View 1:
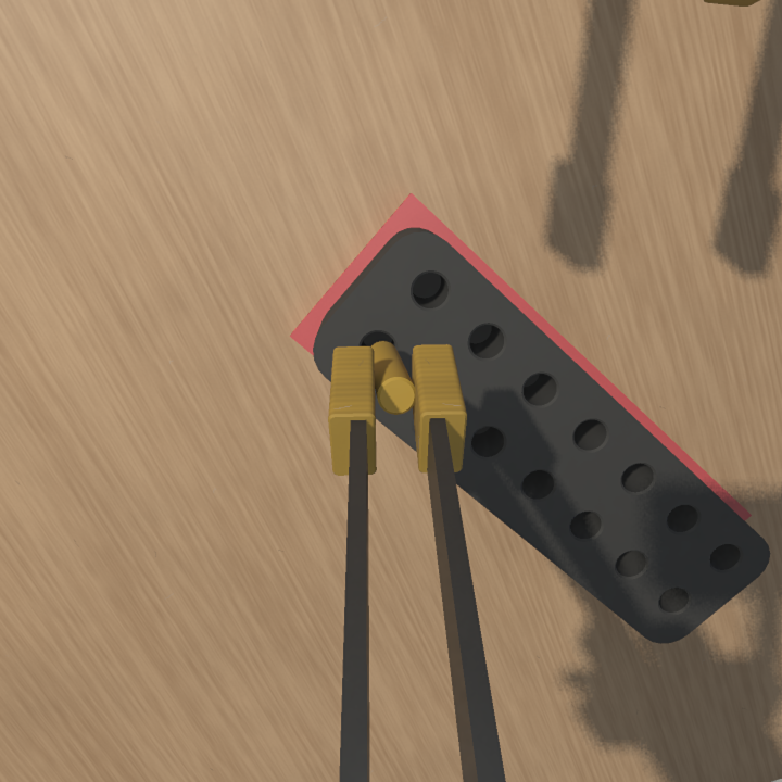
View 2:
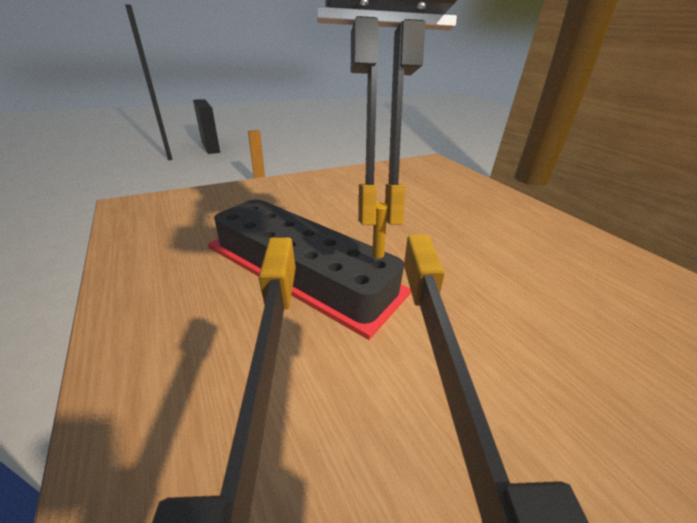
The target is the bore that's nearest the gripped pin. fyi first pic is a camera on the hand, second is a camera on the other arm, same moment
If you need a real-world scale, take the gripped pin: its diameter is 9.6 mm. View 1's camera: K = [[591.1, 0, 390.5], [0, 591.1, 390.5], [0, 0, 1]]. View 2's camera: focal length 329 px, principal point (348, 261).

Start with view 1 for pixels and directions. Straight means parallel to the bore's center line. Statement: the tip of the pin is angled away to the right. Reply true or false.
false
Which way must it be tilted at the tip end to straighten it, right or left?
right
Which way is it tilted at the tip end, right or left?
left
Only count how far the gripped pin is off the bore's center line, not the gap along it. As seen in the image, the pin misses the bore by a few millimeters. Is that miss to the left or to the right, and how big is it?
To the right, 1.3 mm
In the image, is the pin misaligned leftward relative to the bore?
No
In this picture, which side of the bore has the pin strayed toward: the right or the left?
It has strayed toward the right.
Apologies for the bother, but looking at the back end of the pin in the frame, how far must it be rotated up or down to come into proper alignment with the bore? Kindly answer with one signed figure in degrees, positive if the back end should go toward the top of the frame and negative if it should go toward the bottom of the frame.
-2°
